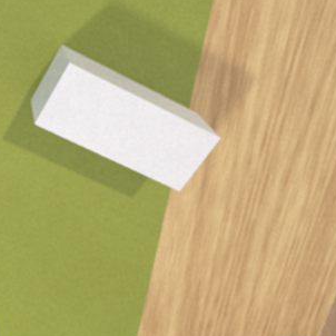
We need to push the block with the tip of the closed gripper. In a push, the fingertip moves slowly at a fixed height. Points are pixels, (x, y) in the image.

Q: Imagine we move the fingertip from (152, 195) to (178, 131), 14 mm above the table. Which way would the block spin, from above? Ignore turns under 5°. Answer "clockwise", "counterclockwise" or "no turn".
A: counterclockwise
